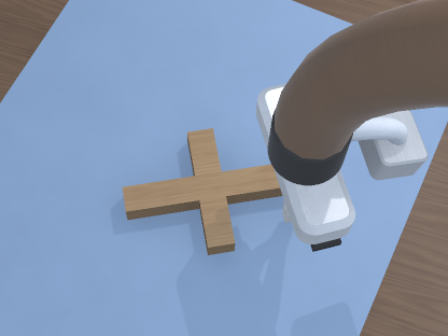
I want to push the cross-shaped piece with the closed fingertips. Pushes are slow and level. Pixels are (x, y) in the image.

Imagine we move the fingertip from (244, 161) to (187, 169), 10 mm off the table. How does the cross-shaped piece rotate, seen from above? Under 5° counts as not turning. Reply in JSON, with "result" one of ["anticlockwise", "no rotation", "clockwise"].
{"result": "anticlockwise"}
